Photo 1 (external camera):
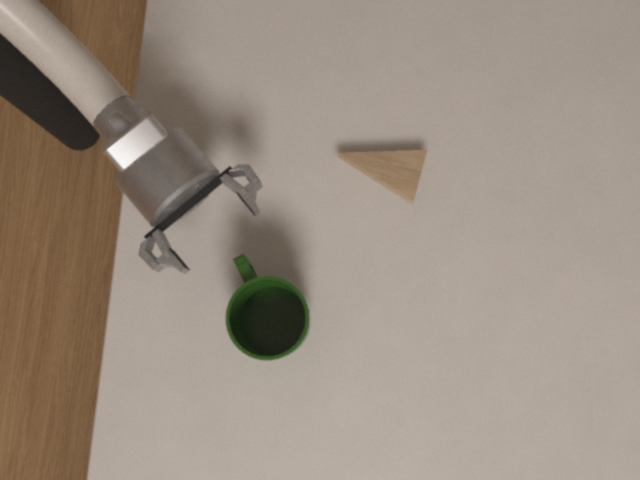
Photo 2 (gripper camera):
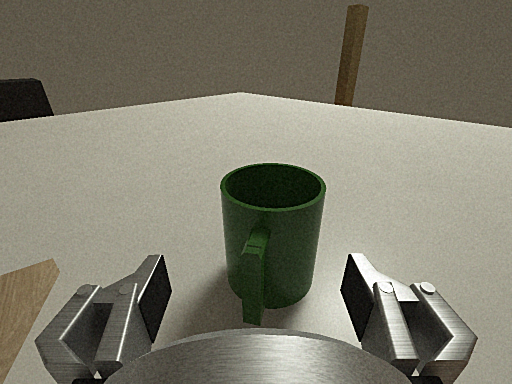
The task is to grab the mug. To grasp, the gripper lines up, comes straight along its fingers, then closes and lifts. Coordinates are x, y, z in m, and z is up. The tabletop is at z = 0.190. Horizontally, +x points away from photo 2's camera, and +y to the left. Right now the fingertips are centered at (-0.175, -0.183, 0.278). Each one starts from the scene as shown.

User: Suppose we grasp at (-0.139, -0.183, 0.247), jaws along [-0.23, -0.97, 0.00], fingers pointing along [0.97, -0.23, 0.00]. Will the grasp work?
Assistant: Yes.

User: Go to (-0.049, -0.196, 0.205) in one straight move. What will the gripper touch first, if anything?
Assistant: The mug
